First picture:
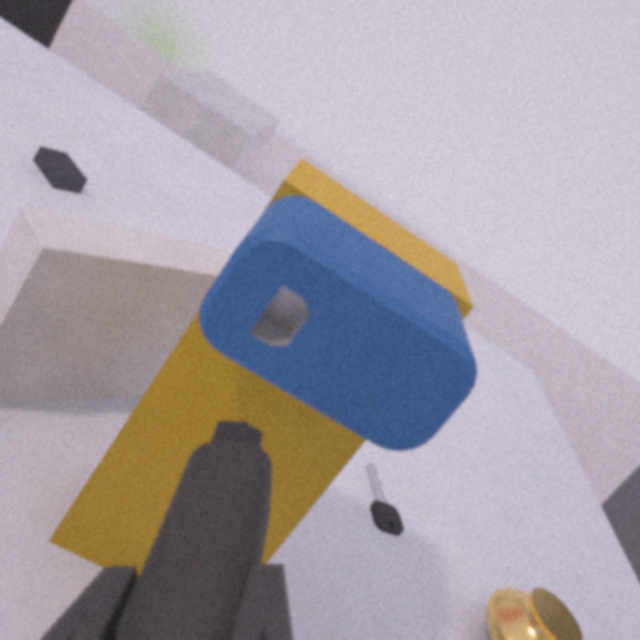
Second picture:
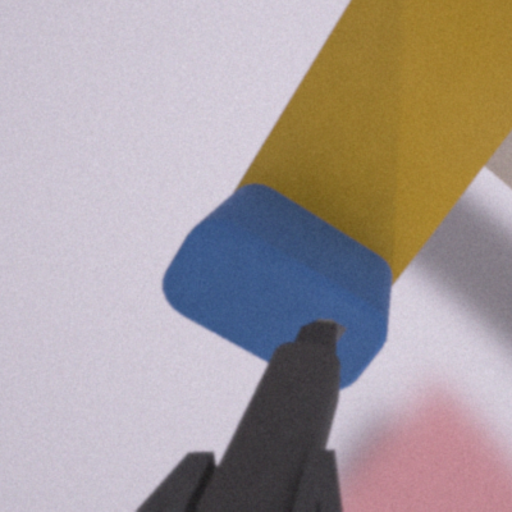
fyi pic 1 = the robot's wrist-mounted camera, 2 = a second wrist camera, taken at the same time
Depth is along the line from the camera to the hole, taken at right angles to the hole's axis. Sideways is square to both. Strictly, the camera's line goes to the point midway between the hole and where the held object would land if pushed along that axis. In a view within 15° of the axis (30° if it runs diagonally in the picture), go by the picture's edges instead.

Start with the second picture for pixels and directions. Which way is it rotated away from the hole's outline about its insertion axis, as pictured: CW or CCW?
CCW
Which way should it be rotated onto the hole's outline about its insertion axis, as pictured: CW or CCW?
CW
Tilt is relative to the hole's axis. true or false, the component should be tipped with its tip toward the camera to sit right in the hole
false
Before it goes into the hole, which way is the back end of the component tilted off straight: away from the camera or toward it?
The back end is tilted 4° away from the camera.
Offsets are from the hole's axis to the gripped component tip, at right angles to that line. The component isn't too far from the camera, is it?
No, it isn't.
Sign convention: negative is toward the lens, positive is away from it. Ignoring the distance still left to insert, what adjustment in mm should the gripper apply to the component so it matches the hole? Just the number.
16.6
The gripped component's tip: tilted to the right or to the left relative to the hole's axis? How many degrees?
2° right
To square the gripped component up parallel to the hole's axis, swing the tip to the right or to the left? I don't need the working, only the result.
left
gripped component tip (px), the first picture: (240, 452)
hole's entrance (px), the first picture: (282, 319)
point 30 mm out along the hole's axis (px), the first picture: (256, 388)
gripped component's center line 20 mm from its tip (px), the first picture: (219, 523)
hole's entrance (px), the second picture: (321, 338)
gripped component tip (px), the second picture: (318, 345)
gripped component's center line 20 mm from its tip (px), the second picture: (294, 411)
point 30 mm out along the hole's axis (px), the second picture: (299, 412)
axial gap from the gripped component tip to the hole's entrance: 26.4 mm
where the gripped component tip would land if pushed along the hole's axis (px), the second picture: (335, 289)
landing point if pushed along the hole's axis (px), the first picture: (264, 382)
